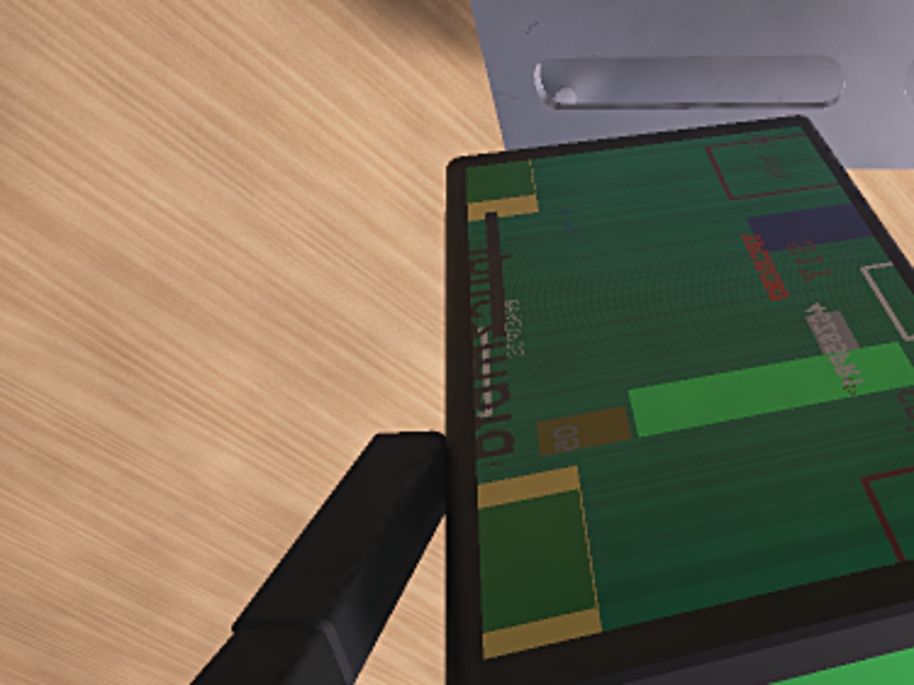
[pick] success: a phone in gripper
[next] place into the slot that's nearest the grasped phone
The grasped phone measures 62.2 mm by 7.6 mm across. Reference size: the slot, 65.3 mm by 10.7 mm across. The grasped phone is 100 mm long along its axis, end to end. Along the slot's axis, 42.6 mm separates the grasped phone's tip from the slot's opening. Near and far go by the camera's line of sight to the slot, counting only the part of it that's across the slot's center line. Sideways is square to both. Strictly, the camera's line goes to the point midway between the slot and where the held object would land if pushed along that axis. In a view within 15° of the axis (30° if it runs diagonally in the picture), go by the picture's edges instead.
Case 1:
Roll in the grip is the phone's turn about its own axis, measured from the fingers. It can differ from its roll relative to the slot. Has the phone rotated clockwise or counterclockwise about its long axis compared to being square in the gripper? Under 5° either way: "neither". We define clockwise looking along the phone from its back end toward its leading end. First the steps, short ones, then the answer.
Across its leading end, its midline runs from (453, 177) to (806, 132)
Square in the fingers, that would run from (455, 182) to (806, 127)
So it's rolled about 2° clockwise
So: neither
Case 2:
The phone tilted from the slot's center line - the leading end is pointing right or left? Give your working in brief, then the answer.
Leading end at (637, 154)
50 mm back along its center line: (697, 328)
If it were straight, that would be at (560, 310)
The difference has a component of 131.3 px right
At about 8.02 px/mm, that's 131.3 / 8.02 = 16.4 mm
Its back end leans asin(16.4 / 50) = 19° that way, so its leading end points left
So: Left
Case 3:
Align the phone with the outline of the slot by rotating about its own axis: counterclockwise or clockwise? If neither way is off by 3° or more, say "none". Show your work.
Across its leading end, its midline runs from (453, 177) to (806, 132)
Matched to the slot, that would run from (454, 181) to (806, 129)
So it's rolled about 1° clockwise
So: none
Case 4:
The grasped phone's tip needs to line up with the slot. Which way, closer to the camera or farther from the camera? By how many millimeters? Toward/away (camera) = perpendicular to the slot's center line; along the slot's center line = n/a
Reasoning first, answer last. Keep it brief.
Leading end at (637, 154), slot at (687, 83)
Gap along the axis ≈ 42.6 mm
Pushed straight in, it lands at (676, 74)
Its miss has a component of 2.1 px closer to the camera
Scale that way ≈ 4.71 px/mm
Offset = 2.1 / 4.71 = 0.4 mm
So: Farther, 0.4 mm
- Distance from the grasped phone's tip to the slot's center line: 2.8 mm
